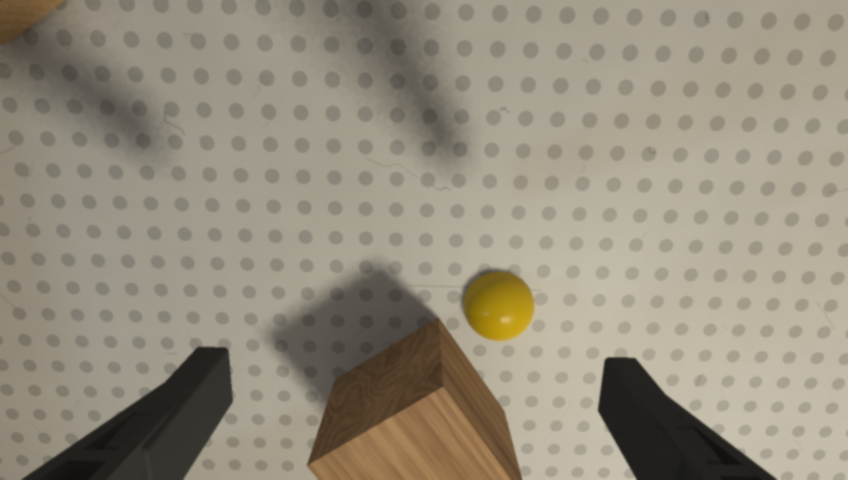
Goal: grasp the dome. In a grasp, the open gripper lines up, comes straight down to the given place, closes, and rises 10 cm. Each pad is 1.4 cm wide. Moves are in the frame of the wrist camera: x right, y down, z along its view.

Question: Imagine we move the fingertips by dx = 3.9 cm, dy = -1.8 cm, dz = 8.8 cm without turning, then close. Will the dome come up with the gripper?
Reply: No

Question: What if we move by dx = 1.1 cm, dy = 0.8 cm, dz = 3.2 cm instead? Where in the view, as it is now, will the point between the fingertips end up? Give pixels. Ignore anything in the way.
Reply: (451, 376)

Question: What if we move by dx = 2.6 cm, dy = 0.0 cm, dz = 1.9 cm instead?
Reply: (500, 363)

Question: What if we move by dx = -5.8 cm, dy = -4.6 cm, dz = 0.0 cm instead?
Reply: (201, 210)
